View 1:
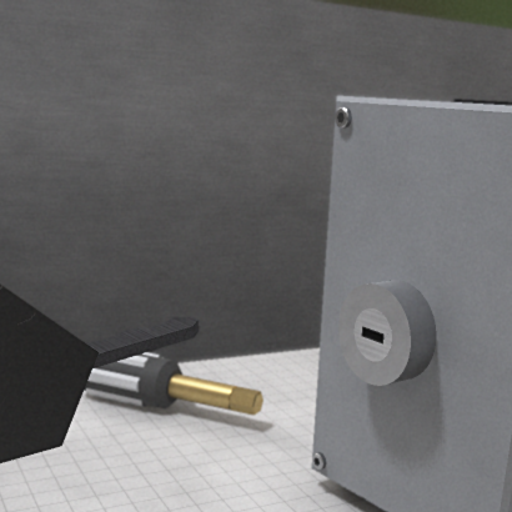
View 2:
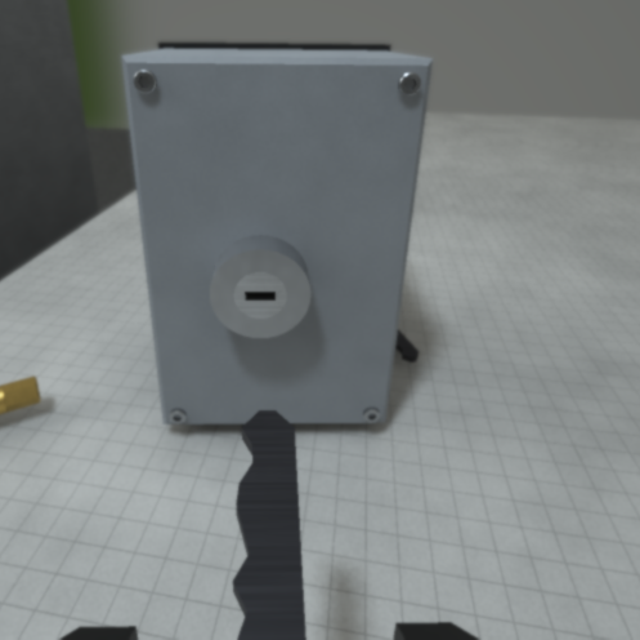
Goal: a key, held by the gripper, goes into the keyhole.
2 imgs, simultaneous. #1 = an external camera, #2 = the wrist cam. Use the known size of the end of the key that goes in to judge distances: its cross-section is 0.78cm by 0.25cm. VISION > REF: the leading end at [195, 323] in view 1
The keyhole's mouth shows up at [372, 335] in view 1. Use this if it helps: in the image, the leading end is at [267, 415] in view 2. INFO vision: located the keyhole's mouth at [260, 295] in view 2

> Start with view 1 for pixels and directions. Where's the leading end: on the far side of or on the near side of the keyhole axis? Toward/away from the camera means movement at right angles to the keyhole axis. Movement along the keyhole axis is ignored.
near side
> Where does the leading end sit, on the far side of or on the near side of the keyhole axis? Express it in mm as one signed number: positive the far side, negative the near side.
-5.4
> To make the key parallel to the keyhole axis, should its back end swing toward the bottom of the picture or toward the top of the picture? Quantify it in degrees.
up, 6.9°
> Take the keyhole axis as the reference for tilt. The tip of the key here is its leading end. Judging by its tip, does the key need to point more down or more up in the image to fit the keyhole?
down
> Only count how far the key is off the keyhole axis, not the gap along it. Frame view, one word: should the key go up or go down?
down
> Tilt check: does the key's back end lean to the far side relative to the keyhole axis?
yes
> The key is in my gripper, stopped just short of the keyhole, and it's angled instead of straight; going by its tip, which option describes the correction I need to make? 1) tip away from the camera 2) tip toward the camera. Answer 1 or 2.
1
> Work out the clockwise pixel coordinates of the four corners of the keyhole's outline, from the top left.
[362, 326], [384, 333], [383, 344], [361, 336]
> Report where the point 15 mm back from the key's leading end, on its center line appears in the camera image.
[130, 342]
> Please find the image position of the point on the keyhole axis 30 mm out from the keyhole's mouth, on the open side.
[280, 352]
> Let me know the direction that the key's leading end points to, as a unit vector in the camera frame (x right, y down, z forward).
[0.76, -0.29, 0.59]
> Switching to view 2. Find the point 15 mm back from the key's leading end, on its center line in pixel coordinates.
[267, 516]
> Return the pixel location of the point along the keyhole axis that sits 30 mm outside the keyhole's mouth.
[258, 369]
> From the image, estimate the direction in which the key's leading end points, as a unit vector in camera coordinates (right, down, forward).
[-0.02, -0.52, 0.85]
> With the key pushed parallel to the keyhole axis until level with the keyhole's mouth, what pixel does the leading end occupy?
[267, 259]
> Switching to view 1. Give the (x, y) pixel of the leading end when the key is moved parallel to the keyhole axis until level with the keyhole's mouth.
[381, 296]
